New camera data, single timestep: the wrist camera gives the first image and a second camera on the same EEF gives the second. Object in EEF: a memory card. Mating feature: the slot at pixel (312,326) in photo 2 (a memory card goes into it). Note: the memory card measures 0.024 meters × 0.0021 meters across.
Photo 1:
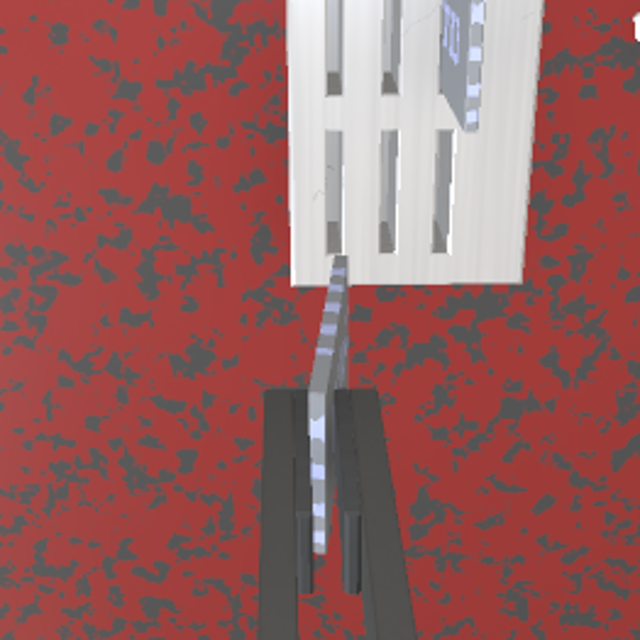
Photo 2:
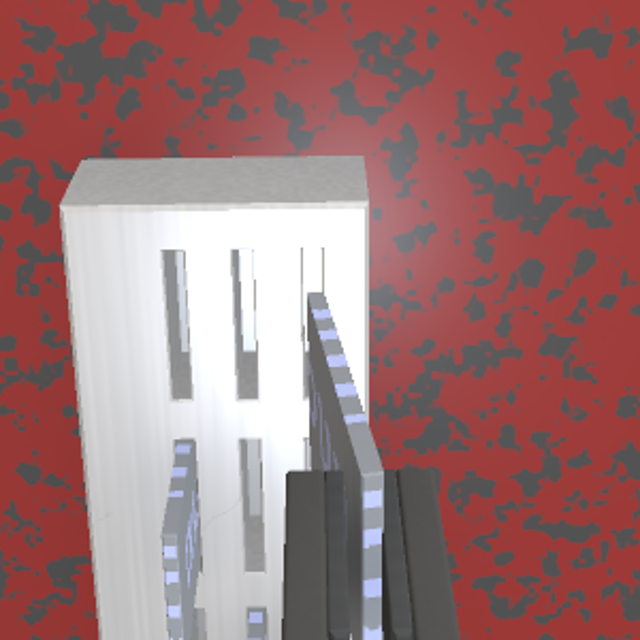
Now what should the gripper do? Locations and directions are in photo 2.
Swing the memory card's tail end 9 deg left, pivoting on its leading end. Move the memory card 0.90 cm farther from the camera. Then slide it straight in.
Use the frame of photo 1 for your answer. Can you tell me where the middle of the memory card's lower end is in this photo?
(341, 322)
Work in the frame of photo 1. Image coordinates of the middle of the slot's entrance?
(334, 194)
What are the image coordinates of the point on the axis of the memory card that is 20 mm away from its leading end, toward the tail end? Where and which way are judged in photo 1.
(328, 409)
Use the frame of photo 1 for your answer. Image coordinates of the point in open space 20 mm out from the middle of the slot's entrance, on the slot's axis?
(342, 251)
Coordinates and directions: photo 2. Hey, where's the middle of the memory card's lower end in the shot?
(316, 379)
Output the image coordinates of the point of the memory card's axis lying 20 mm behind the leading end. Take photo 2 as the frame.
(348, 493)
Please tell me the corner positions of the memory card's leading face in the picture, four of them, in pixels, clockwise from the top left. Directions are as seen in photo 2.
(306, 291), (324, 290), (326, 461), (309, 463)
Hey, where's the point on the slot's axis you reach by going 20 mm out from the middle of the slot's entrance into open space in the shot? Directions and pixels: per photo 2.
(313, 411)
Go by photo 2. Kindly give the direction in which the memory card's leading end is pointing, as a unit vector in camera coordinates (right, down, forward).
[-0.15, -0.30, 0.94]
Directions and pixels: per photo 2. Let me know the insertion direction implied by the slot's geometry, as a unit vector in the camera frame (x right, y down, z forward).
[0.01, -0.30, 0.95]
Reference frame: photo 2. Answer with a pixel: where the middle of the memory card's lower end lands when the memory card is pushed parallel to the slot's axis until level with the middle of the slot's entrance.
(315, 270)
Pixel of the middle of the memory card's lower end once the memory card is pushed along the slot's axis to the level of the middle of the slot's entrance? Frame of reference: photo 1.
(331, 238)
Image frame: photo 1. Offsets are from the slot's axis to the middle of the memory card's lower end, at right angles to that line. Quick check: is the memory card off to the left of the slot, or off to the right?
It's off to the left.
